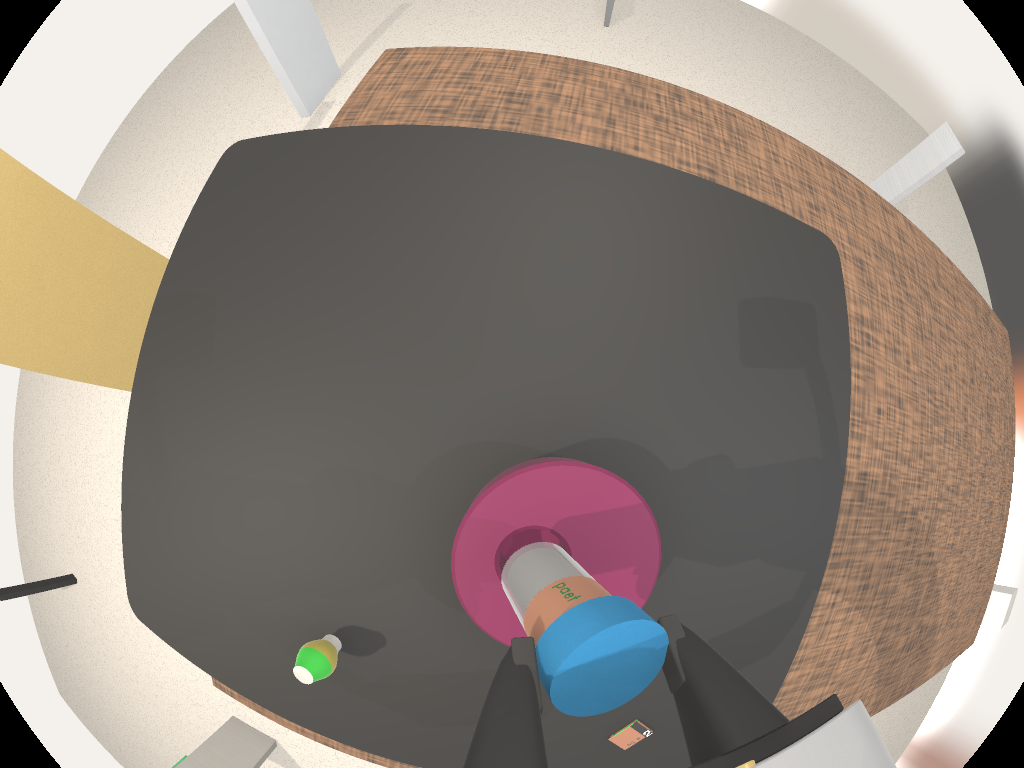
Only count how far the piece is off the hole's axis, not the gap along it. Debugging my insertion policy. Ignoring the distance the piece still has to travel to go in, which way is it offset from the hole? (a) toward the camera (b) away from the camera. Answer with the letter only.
a

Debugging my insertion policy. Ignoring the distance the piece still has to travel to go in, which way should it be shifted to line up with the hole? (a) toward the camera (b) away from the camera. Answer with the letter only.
b

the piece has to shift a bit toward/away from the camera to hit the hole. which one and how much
away, 1 mm

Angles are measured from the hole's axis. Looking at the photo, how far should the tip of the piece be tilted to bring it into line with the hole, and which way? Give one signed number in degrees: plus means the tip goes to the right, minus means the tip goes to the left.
13°

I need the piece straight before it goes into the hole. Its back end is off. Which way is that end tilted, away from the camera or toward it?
Away from the camera.

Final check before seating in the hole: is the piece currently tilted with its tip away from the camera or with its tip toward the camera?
It is tilted with its tip 10° toward the camera.
